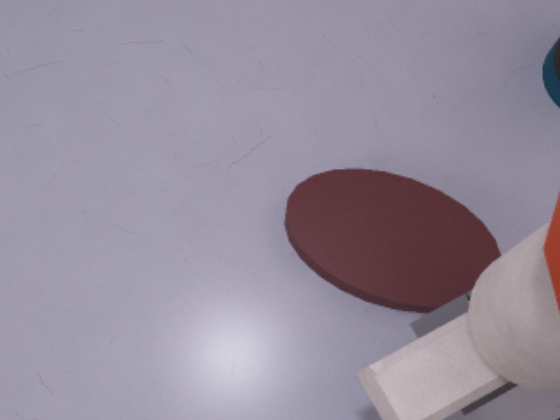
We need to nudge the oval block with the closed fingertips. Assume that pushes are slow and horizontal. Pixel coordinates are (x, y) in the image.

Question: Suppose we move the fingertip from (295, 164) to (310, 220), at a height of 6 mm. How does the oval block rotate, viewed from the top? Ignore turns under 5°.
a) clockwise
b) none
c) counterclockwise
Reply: c
